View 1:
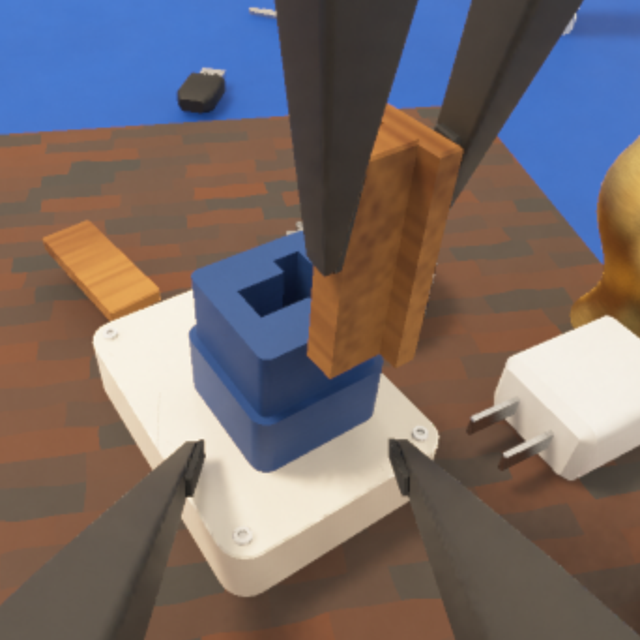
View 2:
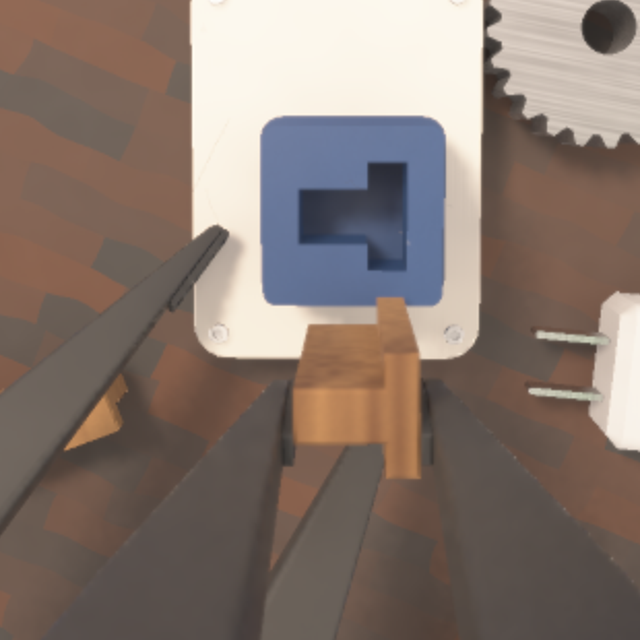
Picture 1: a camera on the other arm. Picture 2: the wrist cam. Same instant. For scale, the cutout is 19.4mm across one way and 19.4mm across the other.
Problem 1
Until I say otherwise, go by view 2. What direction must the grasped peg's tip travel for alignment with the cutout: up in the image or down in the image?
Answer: Up
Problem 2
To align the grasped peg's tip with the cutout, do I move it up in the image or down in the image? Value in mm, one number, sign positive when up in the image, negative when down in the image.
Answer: 23.0
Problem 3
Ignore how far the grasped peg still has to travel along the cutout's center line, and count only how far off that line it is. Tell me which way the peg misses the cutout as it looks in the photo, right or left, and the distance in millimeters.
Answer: Right, 0.6 millimeters
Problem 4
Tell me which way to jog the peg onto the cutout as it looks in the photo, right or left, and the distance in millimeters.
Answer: Left, 0.6 millimeters
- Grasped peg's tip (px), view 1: [352, 351]
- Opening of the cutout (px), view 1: [286, 288]
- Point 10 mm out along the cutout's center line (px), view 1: [287, 252]
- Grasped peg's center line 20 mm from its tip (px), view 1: [363, 274]
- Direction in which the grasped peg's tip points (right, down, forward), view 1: [-0.02, 0.71, 0.70]
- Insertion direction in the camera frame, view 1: [-0.02, 0.71, 0.70]
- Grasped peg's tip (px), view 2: [355, 344]
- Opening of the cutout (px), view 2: [352, 216]
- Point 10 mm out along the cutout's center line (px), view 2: [352, 221]
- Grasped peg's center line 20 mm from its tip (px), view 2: [356, 370]
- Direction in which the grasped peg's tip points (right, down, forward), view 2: [0.03, -0.08, 1.00]
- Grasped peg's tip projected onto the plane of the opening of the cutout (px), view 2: [355, 344]
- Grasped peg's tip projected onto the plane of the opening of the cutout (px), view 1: [352, 351]
